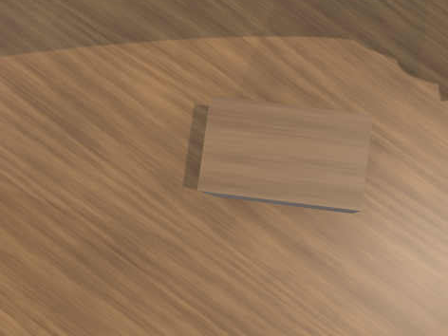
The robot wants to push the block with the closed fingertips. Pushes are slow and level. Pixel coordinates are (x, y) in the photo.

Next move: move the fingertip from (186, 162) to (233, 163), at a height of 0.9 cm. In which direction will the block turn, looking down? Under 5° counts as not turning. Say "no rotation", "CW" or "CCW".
no rotation
